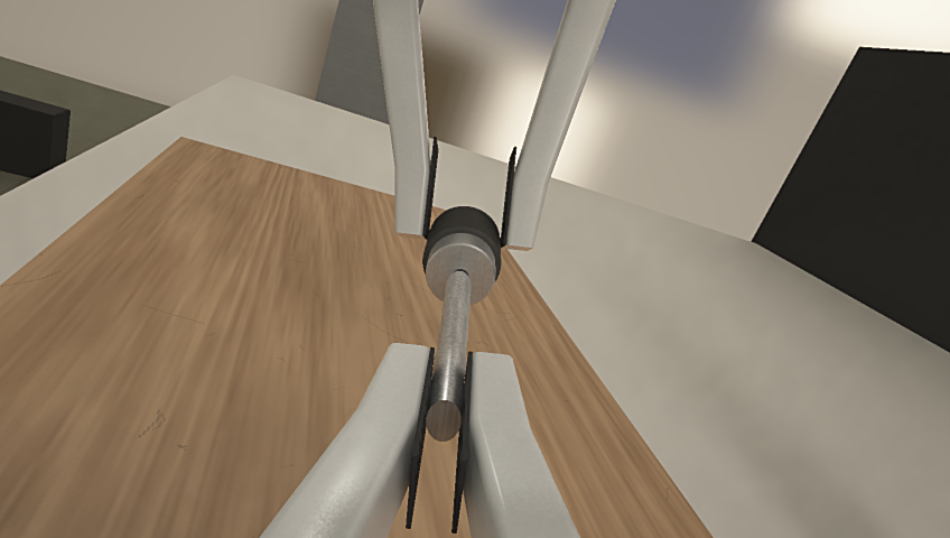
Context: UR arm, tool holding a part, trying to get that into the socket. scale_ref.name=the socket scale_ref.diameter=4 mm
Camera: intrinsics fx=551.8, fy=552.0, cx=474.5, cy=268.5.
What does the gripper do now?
It's lined up and straight, so push it straight in.
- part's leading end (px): (459, 277)
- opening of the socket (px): (460, 276)
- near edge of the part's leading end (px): (460, 270)
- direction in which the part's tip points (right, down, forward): [0.02, -0.42, 0.91]
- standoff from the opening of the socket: 1 mm
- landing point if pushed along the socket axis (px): (459, 276)
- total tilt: 0.0 degrees
